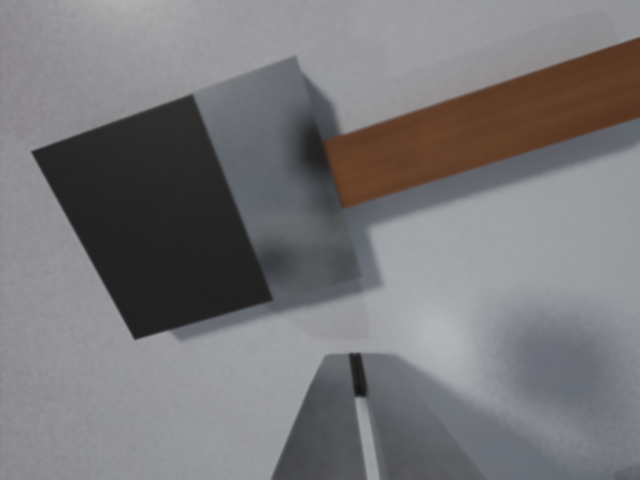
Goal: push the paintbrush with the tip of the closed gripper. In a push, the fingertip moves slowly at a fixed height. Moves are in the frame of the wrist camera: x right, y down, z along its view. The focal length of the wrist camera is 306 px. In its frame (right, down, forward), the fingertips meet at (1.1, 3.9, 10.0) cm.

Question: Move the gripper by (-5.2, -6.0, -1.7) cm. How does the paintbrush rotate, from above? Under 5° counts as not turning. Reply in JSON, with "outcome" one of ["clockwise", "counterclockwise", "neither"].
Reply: {"outcome": "clockwise"}

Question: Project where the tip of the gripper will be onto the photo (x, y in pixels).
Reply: (169, 163)
